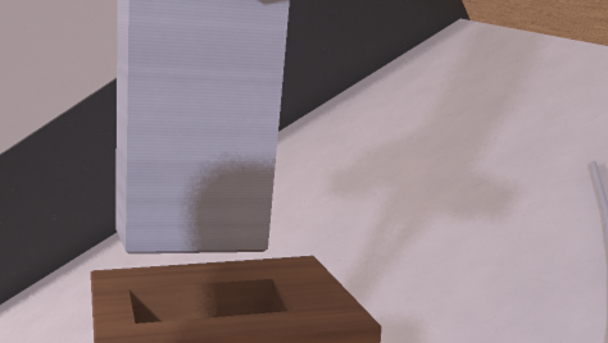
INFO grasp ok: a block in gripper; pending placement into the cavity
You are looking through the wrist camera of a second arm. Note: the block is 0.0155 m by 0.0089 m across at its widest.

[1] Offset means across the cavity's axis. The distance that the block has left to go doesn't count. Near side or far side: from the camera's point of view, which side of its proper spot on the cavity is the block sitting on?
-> Far side
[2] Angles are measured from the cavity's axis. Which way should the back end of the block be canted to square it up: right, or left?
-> It should be canted left.
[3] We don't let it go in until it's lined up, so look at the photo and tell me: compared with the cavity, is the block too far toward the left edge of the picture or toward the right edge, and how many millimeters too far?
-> Toward the left edge, 2 mm
